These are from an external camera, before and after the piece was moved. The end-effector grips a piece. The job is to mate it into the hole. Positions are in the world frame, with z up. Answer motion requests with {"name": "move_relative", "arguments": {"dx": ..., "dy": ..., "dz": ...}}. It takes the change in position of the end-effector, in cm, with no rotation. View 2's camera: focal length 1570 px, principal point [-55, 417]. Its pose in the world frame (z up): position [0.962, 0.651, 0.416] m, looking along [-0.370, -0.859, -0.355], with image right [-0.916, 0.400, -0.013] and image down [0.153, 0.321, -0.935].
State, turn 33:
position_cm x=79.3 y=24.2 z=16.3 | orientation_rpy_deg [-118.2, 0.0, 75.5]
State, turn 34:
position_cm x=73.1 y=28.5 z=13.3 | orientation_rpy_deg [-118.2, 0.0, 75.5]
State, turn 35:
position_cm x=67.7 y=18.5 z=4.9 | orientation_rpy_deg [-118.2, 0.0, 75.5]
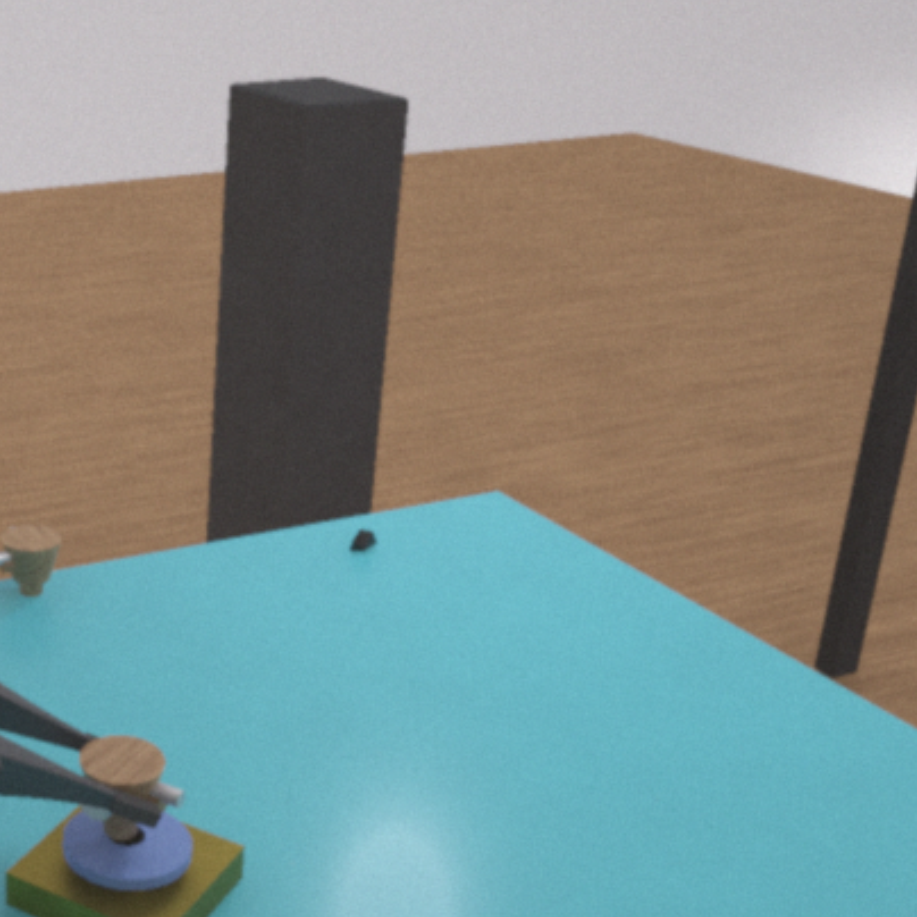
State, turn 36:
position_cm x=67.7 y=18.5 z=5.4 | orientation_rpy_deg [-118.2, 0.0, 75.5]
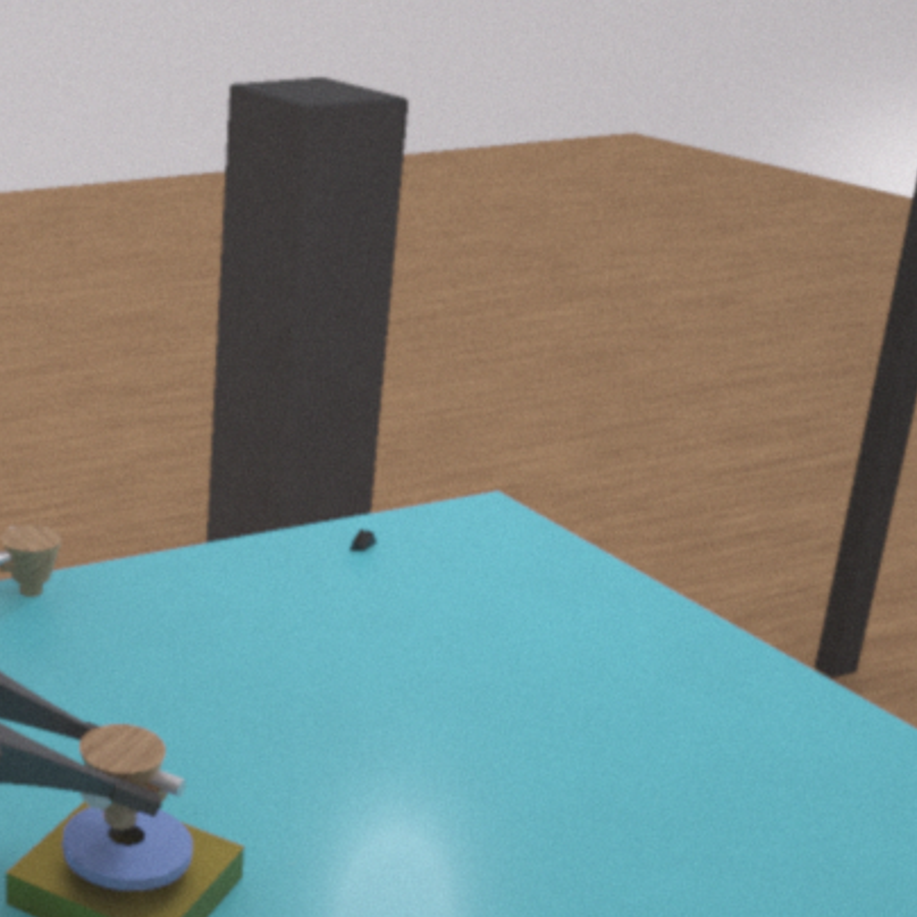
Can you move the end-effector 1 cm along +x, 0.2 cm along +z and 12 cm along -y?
{"name": "move_relative", "arguments": {"dx": 1.0, "dy": -12.0, "dz": 0.2}}
